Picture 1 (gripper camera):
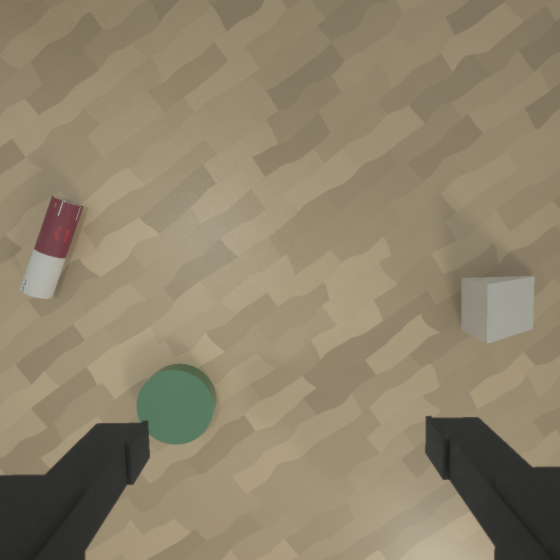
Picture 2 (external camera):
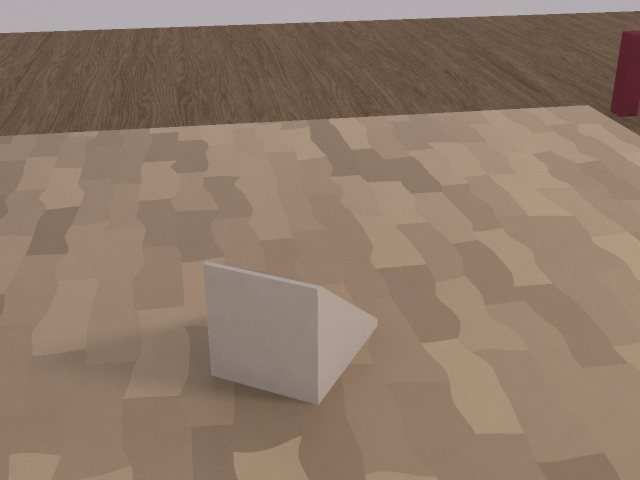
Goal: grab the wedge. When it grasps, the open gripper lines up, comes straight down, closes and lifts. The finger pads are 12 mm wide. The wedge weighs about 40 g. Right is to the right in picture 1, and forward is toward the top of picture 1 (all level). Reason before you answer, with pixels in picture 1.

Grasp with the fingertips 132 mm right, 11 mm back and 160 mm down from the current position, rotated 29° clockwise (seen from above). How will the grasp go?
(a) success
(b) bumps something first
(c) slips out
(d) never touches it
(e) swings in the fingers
Open fingertips: [422, 317] and [533, 374]
Their height above the table: 26 mm
Way in: clear.
The fingers overlap it by 15 mm from their tips.
They meet a corner or a slope.
That's too steep for friction to hold.
Answer: c
